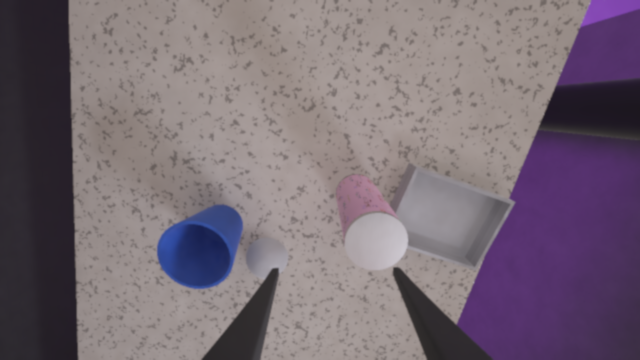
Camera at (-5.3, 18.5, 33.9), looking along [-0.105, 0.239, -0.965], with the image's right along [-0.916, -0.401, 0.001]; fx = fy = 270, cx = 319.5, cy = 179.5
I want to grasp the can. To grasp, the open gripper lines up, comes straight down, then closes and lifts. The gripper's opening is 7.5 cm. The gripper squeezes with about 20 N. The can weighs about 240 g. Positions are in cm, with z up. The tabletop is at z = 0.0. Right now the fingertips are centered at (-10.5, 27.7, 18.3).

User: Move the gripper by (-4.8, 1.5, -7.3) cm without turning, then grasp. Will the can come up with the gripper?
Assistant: No.

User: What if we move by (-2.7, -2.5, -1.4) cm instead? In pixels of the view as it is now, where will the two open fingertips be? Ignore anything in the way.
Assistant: (331, 243) and (438, 243)

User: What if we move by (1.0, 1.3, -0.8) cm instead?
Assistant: (260, 273) and (368, 273)

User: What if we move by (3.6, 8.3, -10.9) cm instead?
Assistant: (236, 262) and (303, 262)
